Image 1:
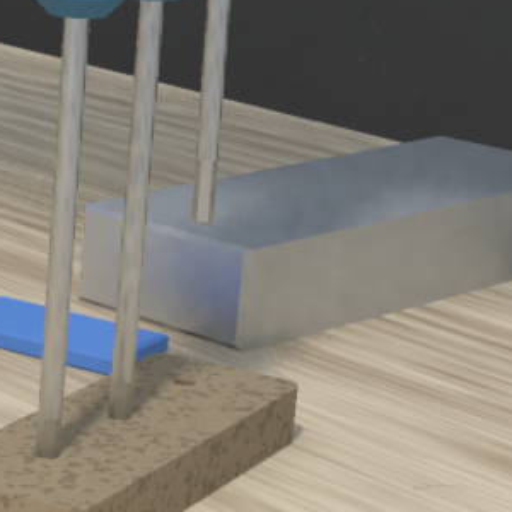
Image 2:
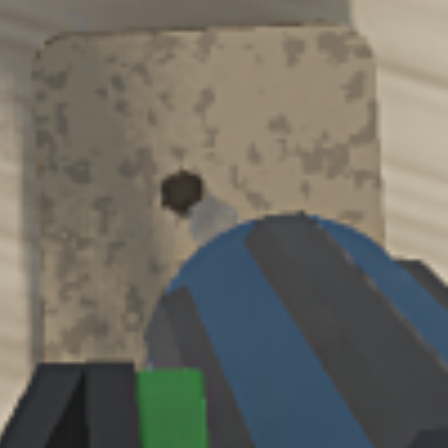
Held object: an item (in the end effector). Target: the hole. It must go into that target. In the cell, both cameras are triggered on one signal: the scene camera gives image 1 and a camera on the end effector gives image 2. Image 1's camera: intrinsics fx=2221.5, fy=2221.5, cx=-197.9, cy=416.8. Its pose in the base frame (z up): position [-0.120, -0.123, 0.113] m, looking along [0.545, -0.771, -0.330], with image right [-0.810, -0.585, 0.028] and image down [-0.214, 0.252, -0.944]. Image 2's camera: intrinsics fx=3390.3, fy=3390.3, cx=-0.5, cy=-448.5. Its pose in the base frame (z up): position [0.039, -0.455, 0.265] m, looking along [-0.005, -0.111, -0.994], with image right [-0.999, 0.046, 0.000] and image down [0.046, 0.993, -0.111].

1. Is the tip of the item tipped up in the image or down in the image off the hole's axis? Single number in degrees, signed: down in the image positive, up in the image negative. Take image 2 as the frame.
-1
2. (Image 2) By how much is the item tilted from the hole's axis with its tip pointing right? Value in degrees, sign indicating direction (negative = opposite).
0
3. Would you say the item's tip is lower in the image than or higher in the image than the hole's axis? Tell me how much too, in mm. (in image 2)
0 mm
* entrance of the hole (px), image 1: (184, 381)
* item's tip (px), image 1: (202, 221)
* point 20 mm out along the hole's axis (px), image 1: (195, 261)
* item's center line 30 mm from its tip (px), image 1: (216, 29)
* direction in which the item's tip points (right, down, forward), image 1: [-0.02, 0.94, 0.33]
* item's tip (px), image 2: (211, 219)
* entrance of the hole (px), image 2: (183, 192)
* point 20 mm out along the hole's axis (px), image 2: (198, 214)
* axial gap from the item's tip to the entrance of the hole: 26 mm
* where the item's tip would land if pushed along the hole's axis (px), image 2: (190, 190)
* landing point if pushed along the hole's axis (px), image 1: (187, 382)
